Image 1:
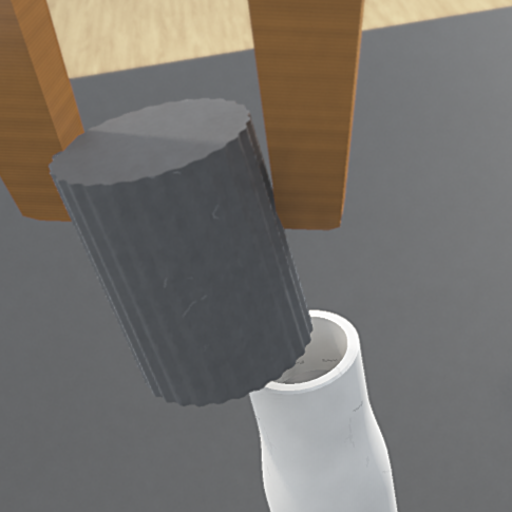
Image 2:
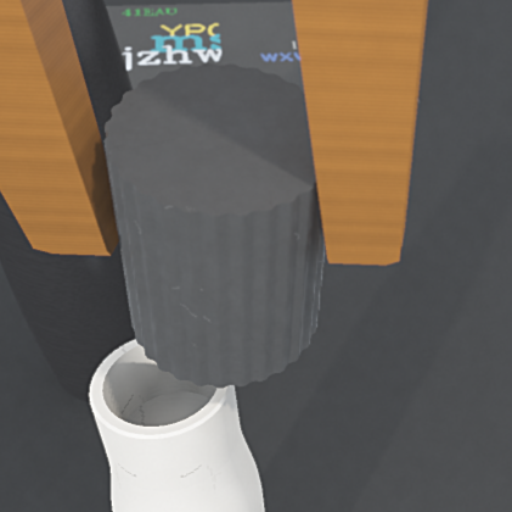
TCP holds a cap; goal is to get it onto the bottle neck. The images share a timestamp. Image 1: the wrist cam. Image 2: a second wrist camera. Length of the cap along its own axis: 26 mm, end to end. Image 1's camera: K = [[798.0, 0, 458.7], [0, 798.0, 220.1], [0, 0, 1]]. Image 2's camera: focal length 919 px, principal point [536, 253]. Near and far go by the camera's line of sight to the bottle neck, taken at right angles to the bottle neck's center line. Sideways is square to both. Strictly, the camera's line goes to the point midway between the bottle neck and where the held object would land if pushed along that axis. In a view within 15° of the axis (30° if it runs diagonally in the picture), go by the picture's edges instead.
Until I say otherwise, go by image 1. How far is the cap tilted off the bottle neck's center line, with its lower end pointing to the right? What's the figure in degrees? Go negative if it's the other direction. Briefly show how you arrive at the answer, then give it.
Lower end at [229, 346]
20 mm back along its center line: [173, 194]
If it were straight, that would be at [187, 201]
The difference has a component of 12.9 px to the left
At about 10.42 px/mm, that's 12.9 / 10.42 = 1.2 mm
Its tail end leans asin(1.2 / 20) = 3° that way, so its lower end points to the right
So: +3
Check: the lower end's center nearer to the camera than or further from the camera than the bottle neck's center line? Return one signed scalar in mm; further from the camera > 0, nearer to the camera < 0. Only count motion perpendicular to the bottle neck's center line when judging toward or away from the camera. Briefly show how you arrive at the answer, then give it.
Image 1: lower end at [229, 346], bottle neck at [300, 348]
Image 2: lower end at [227, 312], bottle neck at [162, 380]
Let g be the gap along the axis, d the offset away from image 1's camera, and s the offset to the right in image 1
s ≈ -7.8 mm
In image 1 it looks 2.2 mm out along the axis: 0.74 g + 0.68 d + 0.03 s = 2.2
In image 2 it looks 5.6 mm out along the axis: 0.63 g - 0.77 d + 0.07 s = 5.6
Solving: g = 6.1 mm, d = -3.0 mm
So: -3.0
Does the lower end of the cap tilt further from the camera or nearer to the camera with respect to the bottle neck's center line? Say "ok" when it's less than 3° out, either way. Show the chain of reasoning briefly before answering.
Lower end at [229, 346]
20 mm back along its center line: [173, 194]
If it were straight, that would be at [187, 201]
The difference has a component of 11.1 px further from the camera
At about 5.08 px/mm, that's 11.1 / 5.08 = 2.2 mm
Its tail end leans asin(2.2 / 20) = 6° that way, so its lower end points nearer to the camera
So: Nearer
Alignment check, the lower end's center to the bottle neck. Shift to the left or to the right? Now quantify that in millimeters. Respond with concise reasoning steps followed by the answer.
Lower end at [229, 346], bottle neck at [300, 348]
Gap along the axis ≈ 6.0 mm
Pushed straight on, it lands at [240, 383]
Its miss has a component of 66.2 px to the left
Scale that way ≈ 8.52 px/mm
Offset = 66.2 / 8.52 = 7.8 mm
So: Right, 7.8 mm
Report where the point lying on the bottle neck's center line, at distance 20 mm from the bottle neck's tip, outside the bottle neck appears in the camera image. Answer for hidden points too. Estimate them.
[270, 217]
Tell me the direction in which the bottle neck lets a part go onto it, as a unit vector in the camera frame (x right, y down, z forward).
[0.05, 0.81, 0.58]
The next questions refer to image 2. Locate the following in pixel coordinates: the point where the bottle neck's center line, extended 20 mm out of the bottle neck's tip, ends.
[132, 250]
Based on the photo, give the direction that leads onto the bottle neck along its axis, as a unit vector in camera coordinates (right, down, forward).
[-0.14, 0.71, 0.69]
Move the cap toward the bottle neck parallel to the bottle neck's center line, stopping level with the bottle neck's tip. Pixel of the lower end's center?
[232, 347]
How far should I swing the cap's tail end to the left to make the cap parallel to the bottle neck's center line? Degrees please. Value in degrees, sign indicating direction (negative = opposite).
+3
